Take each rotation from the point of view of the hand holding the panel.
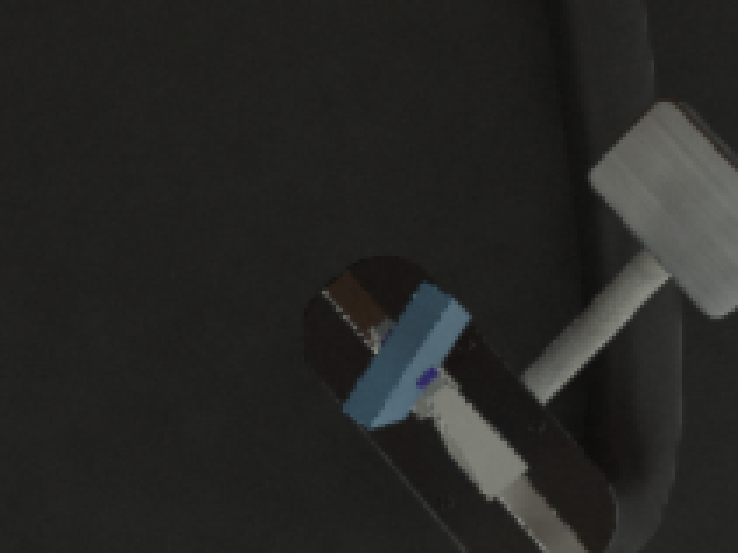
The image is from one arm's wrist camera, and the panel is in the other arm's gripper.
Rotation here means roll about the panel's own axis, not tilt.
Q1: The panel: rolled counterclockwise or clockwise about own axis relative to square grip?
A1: Clockwise

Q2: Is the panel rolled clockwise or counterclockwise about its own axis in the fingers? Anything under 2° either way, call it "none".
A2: Clockwise
